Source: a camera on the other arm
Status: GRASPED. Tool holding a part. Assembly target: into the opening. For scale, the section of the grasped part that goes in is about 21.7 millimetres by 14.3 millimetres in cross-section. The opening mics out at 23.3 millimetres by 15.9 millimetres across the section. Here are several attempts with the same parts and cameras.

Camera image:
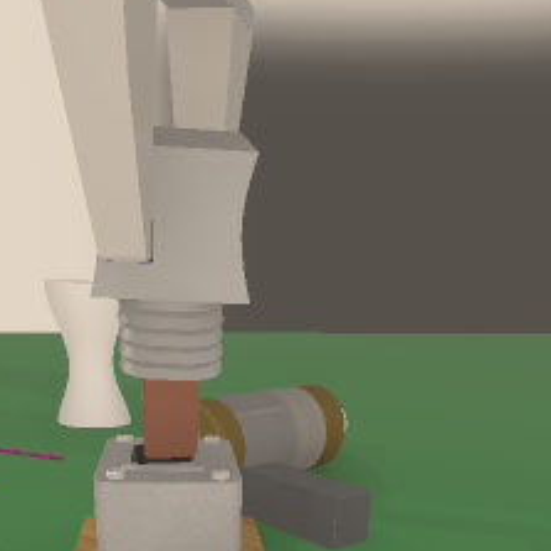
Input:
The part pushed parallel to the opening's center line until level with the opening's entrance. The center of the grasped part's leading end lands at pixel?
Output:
(171, 453)

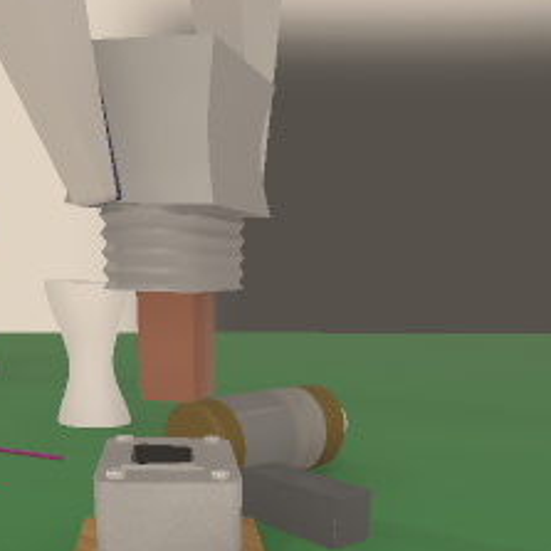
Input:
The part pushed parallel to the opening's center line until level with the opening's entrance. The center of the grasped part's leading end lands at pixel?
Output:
(180, 455)

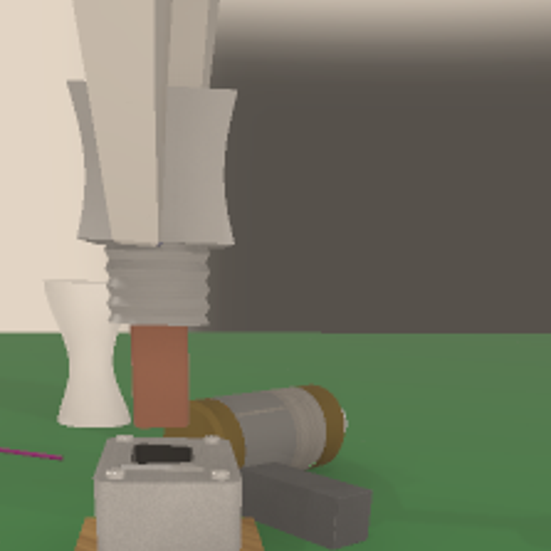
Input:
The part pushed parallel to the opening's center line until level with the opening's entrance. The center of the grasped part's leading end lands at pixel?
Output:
(162, 453)
